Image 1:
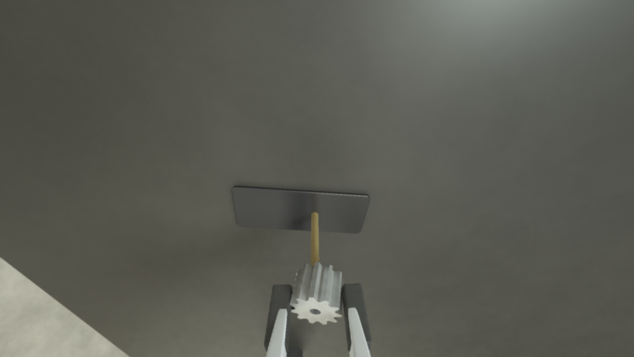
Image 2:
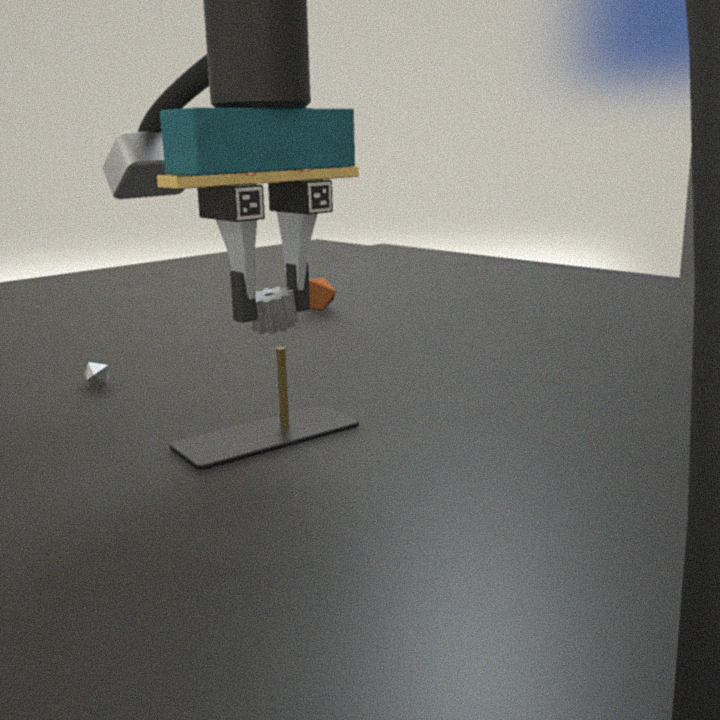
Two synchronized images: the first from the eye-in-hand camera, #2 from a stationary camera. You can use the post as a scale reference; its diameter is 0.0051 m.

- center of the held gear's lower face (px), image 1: (320, 276)
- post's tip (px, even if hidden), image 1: (315, 268)
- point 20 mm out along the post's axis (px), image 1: (315, 302)
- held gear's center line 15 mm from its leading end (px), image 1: (316, 304)
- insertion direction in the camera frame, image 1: [-0.01, -0.57, 0.82]
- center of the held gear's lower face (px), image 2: (275, 325)
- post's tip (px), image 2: (280, 348)
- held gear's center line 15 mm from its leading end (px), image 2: (270, 300)
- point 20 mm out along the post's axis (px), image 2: (278, 312)
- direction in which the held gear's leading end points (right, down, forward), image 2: [0.14, 0.92, 0.38]
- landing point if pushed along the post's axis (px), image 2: (276, 344)
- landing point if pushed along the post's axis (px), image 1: (319, 260)
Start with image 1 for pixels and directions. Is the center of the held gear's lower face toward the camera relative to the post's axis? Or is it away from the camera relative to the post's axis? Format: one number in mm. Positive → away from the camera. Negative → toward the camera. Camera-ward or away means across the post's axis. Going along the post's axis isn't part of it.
-8
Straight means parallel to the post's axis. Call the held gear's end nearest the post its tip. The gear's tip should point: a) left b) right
a
